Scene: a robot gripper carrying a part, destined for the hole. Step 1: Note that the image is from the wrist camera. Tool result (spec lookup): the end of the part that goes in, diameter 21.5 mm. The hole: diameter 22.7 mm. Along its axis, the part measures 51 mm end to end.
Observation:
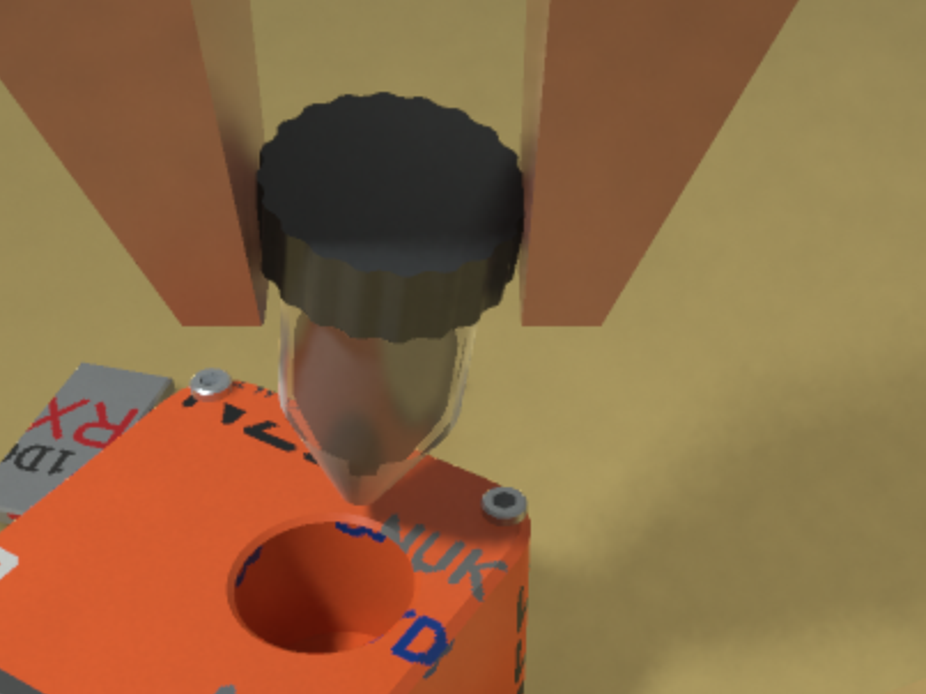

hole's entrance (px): [324, 579]
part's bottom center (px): [359, 489]
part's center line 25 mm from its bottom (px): [374, 358]
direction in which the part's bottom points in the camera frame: [-0.12, 0.60, 0.79]
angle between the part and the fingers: 7 deg
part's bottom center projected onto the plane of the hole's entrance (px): [362, 519]
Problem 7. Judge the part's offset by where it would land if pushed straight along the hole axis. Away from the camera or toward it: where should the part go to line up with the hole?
Toward it
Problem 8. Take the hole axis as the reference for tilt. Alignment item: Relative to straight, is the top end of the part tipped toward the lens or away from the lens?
The top end is tipped 12° toward the lens.
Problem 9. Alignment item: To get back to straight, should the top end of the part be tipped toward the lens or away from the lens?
The top end should be tipped 12° away from the lens.
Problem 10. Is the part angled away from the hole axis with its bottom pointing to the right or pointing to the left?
left
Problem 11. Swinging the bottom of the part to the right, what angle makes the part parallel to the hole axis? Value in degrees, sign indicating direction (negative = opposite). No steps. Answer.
+6
